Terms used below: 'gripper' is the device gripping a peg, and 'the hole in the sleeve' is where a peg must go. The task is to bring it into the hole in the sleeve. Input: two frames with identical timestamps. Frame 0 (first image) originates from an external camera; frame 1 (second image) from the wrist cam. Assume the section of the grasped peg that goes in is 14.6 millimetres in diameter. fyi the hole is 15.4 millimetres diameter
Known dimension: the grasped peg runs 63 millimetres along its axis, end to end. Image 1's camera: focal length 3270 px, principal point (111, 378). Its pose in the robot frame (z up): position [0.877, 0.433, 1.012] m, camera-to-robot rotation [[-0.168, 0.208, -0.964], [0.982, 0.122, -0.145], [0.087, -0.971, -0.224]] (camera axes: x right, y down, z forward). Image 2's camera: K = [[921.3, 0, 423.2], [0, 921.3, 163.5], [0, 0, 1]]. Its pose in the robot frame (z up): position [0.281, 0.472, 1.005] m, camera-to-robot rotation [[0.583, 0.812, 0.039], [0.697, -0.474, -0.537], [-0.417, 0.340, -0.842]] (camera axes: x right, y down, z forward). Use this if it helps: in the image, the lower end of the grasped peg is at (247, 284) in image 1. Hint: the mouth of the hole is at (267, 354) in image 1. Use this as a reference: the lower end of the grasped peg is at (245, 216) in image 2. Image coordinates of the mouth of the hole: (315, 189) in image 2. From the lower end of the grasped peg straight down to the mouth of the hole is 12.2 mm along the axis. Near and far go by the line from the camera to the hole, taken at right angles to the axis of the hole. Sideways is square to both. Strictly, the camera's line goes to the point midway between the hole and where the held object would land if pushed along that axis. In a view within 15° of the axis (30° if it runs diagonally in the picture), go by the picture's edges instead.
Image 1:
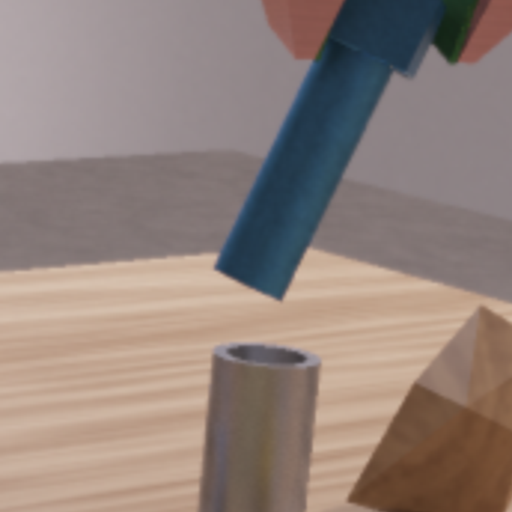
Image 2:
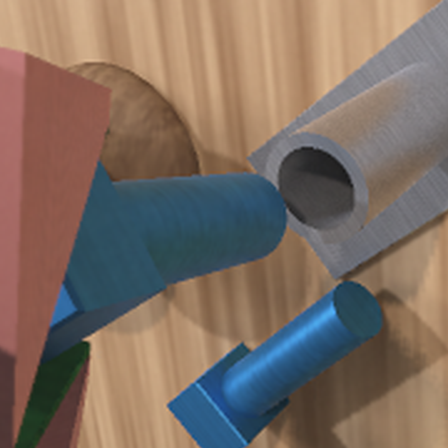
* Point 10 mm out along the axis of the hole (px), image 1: (272, 302)
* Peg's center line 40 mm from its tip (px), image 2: (99, 242)
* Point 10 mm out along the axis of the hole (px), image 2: (283, 211)
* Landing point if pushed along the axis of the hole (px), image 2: (286, 189)
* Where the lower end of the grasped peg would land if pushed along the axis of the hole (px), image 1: (241, 348)

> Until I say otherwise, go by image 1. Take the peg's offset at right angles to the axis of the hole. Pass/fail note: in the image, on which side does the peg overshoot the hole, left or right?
Left

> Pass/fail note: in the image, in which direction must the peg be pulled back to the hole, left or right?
Right

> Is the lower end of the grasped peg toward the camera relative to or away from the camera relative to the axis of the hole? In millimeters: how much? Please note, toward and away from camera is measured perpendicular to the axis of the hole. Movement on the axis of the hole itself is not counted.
Away, 3.5 mm

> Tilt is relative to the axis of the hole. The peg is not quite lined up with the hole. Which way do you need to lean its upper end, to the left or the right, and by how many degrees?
To the left, 20°

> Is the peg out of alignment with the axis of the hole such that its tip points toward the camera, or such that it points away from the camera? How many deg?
Toward, 8°

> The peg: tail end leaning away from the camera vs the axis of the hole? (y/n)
Yes
